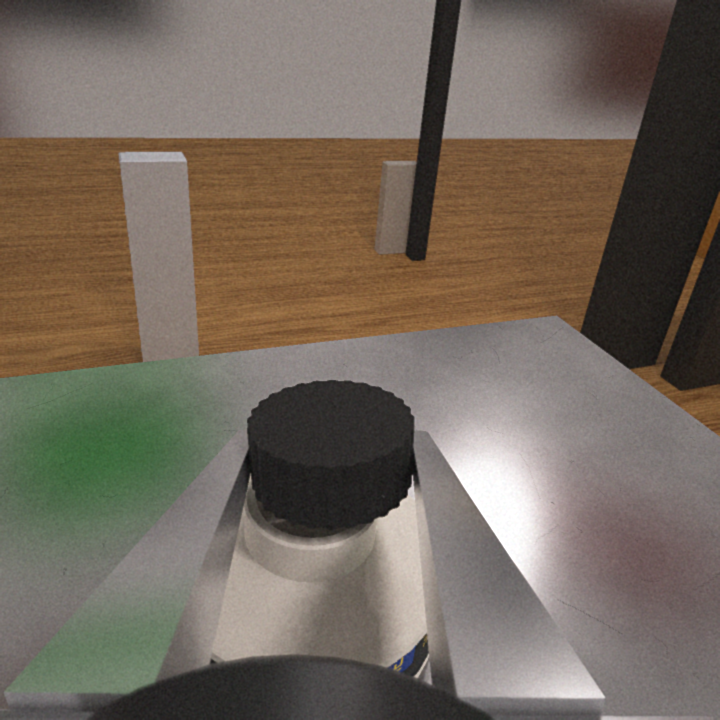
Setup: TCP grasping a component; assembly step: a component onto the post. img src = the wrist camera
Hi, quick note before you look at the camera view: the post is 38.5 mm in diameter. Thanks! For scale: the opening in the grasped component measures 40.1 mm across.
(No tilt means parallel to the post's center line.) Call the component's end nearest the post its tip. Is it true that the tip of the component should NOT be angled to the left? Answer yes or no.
no

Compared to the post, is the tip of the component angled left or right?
Right.

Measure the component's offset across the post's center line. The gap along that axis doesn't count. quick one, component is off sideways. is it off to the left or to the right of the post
to the right

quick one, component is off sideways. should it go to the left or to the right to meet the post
to the left

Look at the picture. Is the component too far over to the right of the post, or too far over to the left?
right

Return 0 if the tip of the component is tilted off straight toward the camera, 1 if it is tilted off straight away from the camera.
0

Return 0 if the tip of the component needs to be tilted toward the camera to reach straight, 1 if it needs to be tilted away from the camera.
1

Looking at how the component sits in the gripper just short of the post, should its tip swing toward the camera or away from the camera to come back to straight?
Its tip should swing 5° away from the camera.
